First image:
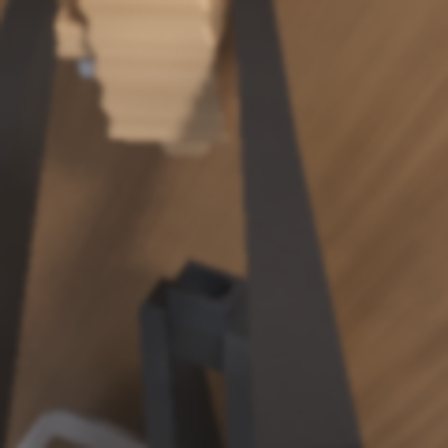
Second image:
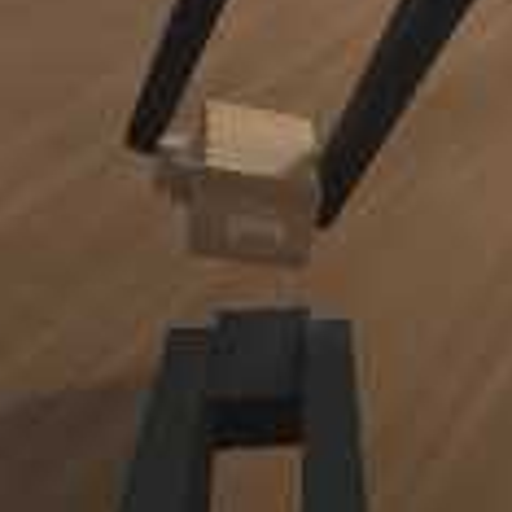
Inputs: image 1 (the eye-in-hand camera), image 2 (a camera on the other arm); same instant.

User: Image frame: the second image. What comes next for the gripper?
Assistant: Tilt the gripped component's back end 4 degrees to the right, pivoting on its tip. Turn it 16 degrees clockwise, as seen from its back end. Shift the gripped component 3 mm to the right and 5 mm nearer to the camera. Then guide it straight in.
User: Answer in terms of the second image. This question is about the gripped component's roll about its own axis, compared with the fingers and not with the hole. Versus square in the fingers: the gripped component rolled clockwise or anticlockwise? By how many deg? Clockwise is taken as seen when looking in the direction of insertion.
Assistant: 14 degrees clockwise
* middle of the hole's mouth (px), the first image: (206, 283)
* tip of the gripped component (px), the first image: (187, 146)
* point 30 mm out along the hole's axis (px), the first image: (195, 185)
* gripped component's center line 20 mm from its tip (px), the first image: (173, 67)
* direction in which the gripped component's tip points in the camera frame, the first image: [0.03, 0.82, 0.58]
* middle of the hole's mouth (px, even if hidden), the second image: (266, 332)
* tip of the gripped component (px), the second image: (255, 244)
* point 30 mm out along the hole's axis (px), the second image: (272, 240)
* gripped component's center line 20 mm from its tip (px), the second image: (253, 196)
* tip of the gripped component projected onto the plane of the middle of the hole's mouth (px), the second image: (246, 353)
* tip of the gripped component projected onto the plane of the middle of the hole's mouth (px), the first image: (201, 264)
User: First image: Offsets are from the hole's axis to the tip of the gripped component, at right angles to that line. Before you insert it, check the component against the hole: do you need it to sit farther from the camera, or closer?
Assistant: Closer
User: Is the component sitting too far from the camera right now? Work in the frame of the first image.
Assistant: Yes
